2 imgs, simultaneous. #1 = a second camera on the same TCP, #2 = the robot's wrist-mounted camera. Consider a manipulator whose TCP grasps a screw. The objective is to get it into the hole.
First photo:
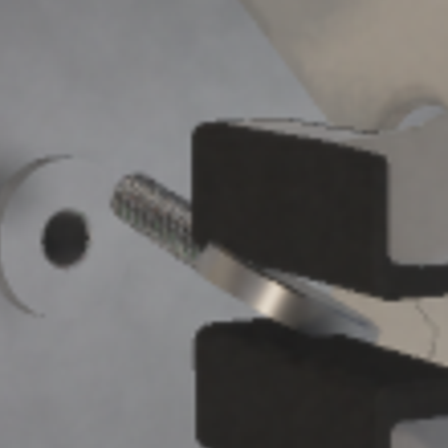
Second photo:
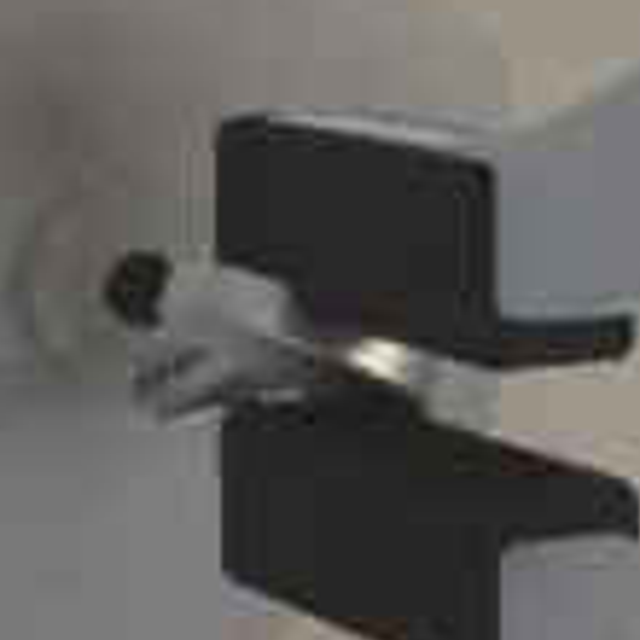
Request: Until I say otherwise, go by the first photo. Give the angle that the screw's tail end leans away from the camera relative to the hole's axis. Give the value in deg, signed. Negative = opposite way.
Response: -3
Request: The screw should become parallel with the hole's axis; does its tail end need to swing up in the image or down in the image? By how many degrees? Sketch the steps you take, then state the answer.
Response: Tip at (131, 196)
20 mm back along its center line: (273, 289)
If it were straight, that would be at (300, 220)
The difference has a component of 71.9 px down in the image
At about 14.49 px/mm, that's 71.9 / 14.49 = 5.0 mm
Its tail end leans asin(5.0 / 20) = 14° that way, so its tip points up in the image
Final answer: Up, 14°
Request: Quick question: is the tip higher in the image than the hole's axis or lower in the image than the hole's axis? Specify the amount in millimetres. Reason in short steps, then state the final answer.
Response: Tip at (131, 196), hole at (67, 239)
Gap along the axis ≈ 8.0 mm
Pushed straight in, it lands at (71, 187)
Its miss has a component of 51.5 px up in the image
Scale that way ≈ 12.93 px/mm
Offset = 51.5 / 12.93 = 4.0 mm
Final answer: Higher, 4.0 mm
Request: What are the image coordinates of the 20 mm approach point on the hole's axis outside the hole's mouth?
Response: (225, 266)
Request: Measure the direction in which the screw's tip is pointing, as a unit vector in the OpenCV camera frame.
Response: [-0.55, -0.31, 0.78]
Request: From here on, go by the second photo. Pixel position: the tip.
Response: (167, 385)
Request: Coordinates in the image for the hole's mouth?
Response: (144, 291)
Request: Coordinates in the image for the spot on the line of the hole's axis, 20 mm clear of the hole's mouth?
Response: (226, 343)
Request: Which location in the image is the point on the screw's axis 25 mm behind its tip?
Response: (323, 339)
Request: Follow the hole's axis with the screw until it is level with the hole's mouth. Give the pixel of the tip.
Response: (137, 363)
